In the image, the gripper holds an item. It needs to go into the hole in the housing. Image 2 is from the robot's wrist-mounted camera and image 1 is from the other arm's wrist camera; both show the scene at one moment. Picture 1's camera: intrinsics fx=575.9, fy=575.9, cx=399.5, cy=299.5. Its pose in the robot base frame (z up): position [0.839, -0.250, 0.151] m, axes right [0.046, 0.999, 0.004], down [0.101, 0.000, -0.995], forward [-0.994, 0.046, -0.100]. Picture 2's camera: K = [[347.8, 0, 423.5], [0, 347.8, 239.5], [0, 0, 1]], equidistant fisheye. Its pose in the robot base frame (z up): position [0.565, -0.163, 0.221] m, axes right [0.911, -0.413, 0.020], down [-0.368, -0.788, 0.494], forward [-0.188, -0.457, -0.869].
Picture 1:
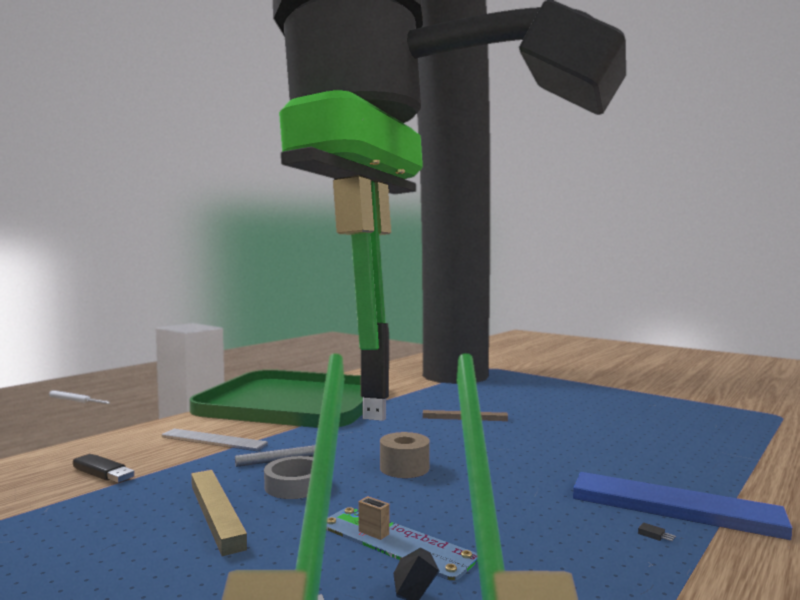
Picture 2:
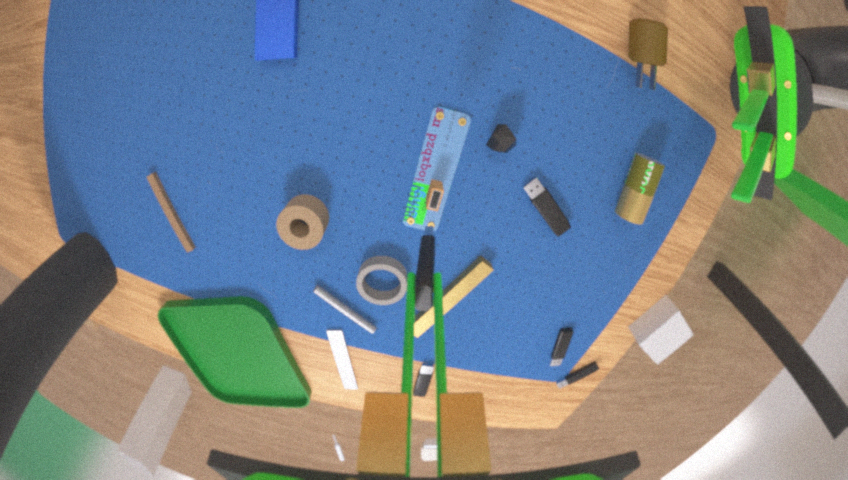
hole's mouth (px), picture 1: x=374, y=502
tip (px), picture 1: x=374, y=419
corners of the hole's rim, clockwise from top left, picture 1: x=362, y=501, x=368, y=498, x=385, y=504, x=380, y=507
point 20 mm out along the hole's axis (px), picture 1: x=374, y=467
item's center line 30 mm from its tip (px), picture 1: x=374, y=364
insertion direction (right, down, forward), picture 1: [0.00, 0.99, 0.10]
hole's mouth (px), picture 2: x=435, y=199
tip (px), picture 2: x=429, y=235
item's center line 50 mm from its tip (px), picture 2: x=423, y=294
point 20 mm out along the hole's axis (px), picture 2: x=436, y=212
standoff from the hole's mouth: 45 mm
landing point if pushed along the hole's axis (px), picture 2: x=427, y=202
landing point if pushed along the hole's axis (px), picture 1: x=374, y=498
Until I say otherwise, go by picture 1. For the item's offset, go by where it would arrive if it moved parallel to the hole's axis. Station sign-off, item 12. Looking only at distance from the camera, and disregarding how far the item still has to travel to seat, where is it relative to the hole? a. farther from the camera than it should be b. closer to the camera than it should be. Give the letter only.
a
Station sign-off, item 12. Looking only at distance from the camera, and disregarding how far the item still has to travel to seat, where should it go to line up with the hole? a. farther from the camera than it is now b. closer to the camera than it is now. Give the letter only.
b
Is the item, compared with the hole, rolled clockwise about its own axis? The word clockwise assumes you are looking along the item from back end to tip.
no
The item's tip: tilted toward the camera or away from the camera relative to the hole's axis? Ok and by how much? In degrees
toward, 5 deg
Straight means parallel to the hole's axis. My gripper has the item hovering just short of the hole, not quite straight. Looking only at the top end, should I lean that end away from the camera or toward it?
Toward the camera.
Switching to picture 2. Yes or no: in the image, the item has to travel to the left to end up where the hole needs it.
No
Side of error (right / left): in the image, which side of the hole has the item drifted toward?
Left
